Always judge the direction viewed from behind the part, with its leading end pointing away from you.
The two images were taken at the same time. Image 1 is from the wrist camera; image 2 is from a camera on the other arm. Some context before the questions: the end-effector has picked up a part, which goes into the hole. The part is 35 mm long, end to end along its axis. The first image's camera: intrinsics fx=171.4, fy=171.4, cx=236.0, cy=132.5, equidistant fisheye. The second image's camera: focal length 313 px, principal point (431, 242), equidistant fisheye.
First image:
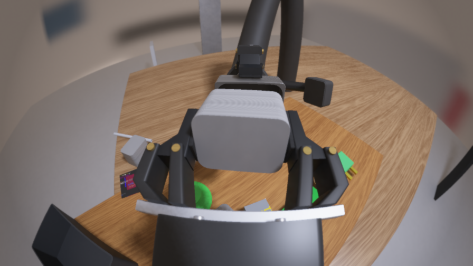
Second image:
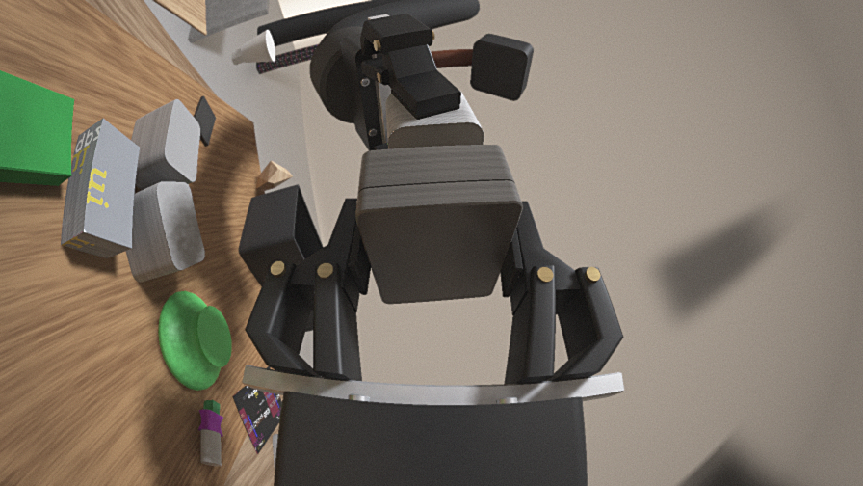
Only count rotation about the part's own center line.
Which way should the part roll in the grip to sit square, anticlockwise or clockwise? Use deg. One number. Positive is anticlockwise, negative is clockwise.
0
